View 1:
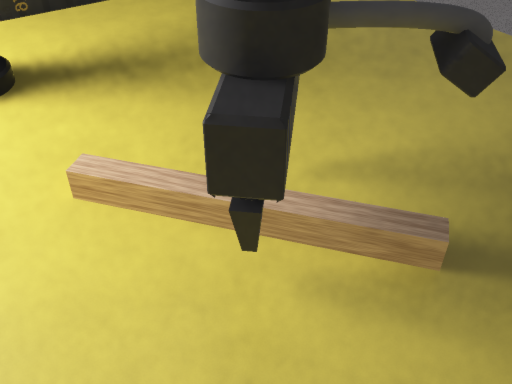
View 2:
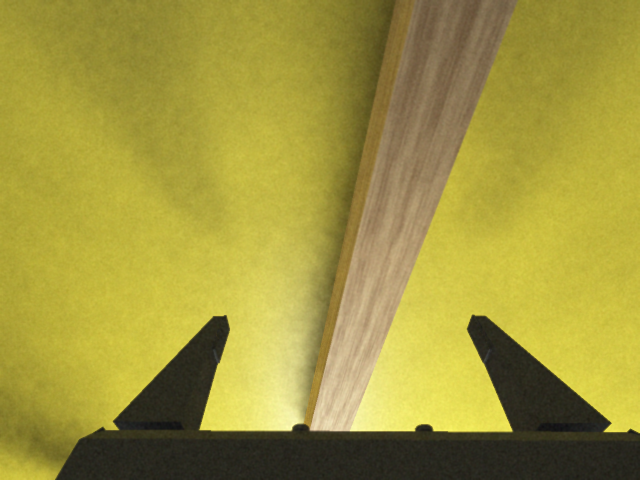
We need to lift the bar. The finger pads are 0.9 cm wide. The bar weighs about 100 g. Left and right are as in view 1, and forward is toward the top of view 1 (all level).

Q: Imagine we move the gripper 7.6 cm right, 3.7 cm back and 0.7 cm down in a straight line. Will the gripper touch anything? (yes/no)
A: no
